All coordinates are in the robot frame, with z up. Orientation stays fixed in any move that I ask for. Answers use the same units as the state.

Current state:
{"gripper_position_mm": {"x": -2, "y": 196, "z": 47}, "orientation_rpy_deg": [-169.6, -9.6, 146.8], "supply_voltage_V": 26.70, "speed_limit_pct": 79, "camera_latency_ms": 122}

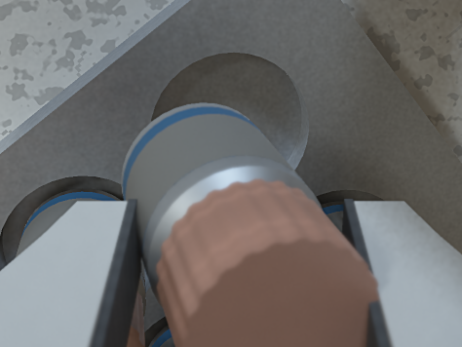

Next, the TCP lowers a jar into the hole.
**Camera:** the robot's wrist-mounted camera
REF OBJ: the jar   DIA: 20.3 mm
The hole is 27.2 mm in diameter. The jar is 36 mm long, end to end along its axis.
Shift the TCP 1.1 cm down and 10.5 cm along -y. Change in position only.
{"x": 0, "y": -105, "z": -11}
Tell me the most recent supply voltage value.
26.70 V
